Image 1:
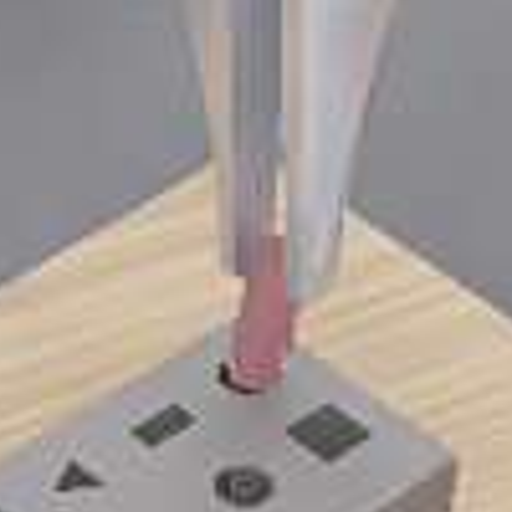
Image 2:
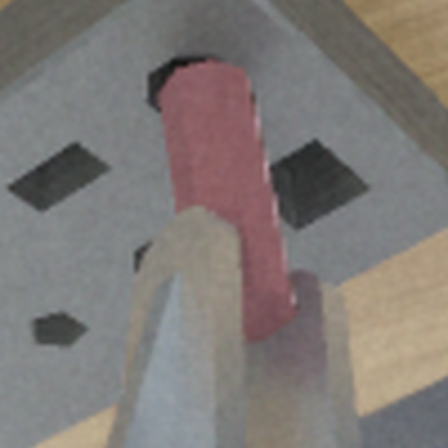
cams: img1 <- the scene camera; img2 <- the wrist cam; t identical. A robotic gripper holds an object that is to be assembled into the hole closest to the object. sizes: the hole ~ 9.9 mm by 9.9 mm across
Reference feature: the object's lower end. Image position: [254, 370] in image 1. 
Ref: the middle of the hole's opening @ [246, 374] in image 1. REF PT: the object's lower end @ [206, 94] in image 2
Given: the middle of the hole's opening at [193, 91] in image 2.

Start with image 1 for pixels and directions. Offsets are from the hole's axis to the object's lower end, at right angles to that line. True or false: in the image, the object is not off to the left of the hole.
True

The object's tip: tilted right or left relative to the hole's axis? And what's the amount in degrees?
6 degrees left

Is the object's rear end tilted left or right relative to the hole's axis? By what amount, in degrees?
6 degrees right

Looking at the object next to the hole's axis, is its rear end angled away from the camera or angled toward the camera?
Toward

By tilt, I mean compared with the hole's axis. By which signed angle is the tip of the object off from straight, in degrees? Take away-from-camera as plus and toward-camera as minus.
+3°

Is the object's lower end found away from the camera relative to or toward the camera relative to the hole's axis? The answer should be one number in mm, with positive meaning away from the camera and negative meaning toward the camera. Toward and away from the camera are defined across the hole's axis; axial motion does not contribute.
0.4
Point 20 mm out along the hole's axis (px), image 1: [254, 288]
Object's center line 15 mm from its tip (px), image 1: [269, 310]
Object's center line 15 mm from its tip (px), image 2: [225, 204]
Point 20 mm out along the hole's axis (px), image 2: [200, 231]
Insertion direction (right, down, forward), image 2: [-0.07, -0.79, 0.61]
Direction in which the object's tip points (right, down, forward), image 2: [-0.15, -0.83, 0.54]
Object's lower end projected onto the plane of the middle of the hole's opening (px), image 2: [206, 89]
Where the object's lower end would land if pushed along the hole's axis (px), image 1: [254, 373]
